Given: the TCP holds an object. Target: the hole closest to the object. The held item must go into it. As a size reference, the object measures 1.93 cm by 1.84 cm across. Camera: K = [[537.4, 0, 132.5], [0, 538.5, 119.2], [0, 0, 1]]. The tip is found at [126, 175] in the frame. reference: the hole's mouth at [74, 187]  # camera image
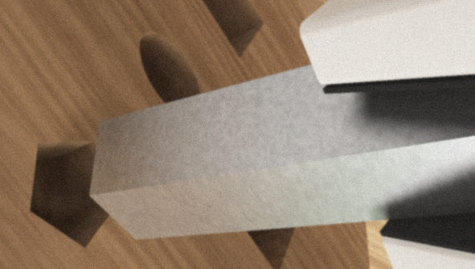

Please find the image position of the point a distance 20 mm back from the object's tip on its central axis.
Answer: [237, 155]

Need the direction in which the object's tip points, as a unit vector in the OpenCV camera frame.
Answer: [-0.77, 0.20, 0.61]

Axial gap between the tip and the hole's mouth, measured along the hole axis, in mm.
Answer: 12 mm

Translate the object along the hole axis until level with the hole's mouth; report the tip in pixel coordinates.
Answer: [79, 191]

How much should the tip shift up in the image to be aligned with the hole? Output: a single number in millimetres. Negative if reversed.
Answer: 1

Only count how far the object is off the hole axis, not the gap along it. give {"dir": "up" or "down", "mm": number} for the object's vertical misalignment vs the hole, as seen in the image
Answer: {"dir": "down", "mm": 1}

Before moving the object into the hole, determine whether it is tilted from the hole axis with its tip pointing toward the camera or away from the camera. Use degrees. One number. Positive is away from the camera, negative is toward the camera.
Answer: -5

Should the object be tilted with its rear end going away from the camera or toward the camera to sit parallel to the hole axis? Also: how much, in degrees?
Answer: 5° toward

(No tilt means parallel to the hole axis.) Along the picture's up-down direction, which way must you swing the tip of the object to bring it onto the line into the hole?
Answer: Downward

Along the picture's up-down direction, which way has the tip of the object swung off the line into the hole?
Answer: Upward

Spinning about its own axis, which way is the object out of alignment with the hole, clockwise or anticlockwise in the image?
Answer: It's out clockwise.

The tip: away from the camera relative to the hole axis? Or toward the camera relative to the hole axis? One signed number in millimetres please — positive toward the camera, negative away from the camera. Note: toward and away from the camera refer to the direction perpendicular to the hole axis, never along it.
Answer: -1
